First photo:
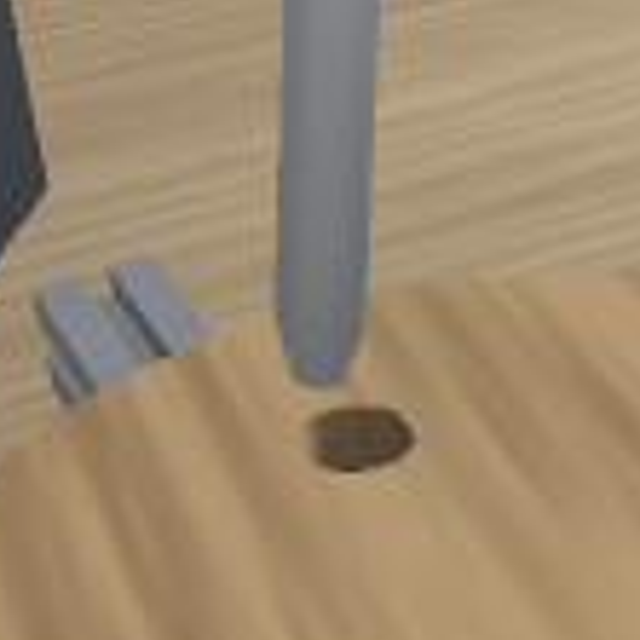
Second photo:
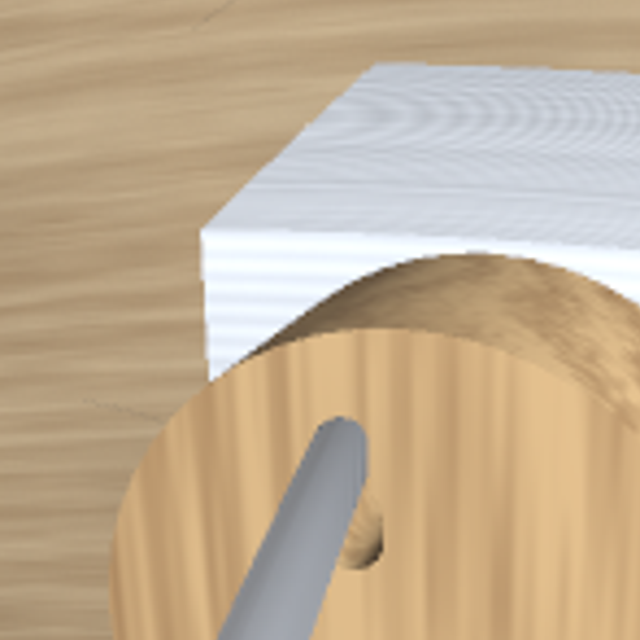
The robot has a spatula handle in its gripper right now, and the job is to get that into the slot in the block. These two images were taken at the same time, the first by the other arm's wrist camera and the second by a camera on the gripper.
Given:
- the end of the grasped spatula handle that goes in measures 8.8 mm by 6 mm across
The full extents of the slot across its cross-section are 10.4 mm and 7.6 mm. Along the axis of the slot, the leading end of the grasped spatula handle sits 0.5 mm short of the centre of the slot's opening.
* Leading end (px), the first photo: (316, 375)
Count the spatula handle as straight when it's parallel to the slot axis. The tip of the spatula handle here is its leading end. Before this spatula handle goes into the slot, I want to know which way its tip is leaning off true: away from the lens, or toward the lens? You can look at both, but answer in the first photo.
Toward the lens
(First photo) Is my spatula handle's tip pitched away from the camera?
No.
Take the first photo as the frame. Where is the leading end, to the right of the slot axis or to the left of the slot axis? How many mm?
Left, 2.1 mm
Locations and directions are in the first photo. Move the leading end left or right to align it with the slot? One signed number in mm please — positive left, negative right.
-2.1
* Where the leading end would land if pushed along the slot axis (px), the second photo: (346, 443)
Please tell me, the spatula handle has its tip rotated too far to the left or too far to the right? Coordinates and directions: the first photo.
Too far to the left.
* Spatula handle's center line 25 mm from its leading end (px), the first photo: (330, 39)
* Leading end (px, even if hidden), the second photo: (345, 444)
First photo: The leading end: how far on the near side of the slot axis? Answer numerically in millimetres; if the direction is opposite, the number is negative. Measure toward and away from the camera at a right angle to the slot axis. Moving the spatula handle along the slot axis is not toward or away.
-9.9
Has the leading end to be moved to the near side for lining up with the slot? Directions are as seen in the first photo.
Yes
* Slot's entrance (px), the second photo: (350, 528)
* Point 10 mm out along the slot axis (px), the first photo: (335, 308)
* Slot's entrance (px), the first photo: (355, 437)
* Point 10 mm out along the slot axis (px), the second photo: (322, 562)
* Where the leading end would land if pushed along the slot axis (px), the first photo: (317, 381)
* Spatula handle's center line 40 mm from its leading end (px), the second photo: (288, 580)
